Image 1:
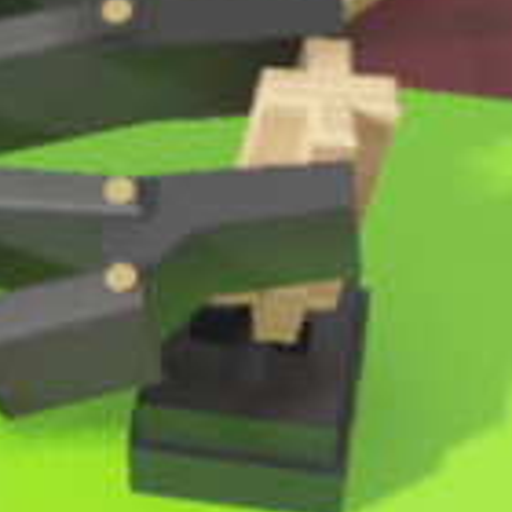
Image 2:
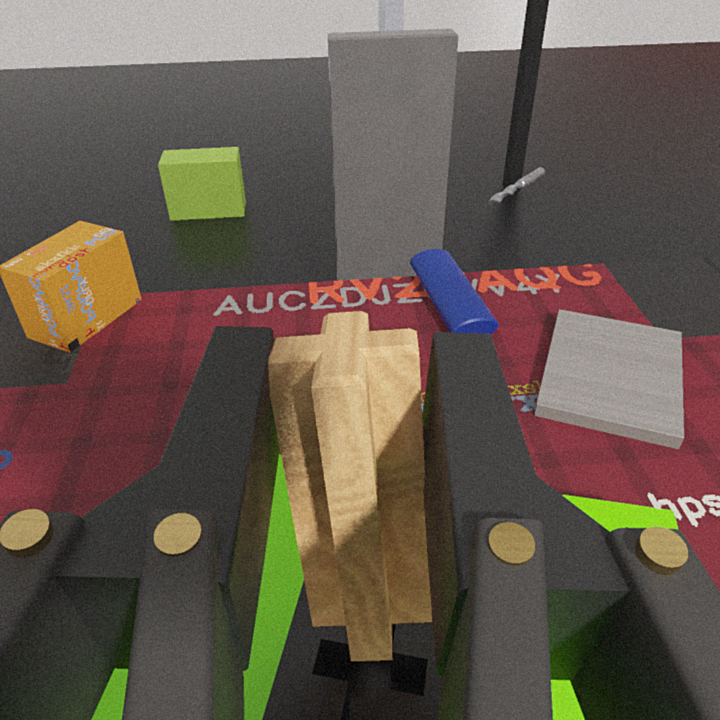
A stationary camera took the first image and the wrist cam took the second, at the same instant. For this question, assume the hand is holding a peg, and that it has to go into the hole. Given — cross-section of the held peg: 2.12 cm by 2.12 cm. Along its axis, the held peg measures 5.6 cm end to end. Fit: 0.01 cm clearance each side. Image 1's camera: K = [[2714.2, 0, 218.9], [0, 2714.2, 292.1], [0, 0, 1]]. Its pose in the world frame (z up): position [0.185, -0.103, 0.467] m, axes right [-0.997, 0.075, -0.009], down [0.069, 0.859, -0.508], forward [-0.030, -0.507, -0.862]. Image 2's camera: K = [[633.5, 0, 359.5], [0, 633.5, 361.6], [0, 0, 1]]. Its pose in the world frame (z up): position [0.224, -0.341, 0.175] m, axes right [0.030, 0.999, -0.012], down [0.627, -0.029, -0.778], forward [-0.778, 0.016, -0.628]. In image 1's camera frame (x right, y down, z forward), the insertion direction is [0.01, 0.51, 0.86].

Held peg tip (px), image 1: (270, 292)
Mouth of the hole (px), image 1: (250, 330)
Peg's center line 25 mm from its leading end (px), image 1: (297, 205)
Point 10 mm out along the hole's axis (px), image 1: (250, 301)
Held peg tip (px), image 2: (372, 611)
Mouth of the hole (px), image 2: (370, 666)
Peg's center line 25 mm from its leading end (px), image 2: (360, 507)
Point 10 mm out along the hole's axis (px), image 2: (370, 640)
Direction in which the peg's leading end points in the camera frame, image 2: [0.09, 0.87, 0.48]
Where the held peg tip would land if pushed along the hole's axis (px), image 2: (372, 649)
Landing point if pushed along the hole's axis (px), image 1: (270, 332)
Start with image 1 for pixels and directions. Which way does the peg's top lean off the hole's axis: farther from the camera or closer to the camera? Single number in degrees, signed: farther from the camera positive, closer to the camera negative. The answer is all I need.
5
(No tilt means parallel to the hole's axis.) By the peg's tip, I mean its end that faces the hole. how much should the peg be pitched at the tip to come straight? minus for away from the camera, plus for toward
-5°
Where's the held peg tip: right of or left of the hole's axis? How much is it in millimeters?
3.5 mm right
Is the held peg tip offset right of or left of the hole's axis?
Right
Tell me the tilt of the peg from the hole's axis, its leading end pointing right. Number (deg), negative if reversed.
-10
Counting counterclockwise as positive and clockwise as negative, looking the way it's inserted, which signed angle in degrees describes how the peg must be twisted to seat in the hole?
-10°
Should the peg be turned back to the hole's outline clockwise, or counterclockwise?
clockwise
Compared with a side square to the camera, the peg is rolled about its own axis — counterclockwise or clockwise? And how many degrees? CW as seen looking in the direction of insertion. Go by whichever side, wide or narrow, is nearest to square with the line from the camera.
16° counterclockwise
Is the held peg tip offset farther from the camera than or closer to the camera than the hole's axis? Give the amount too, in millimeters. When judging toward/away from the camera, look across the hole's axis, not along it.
0.3 mm closer
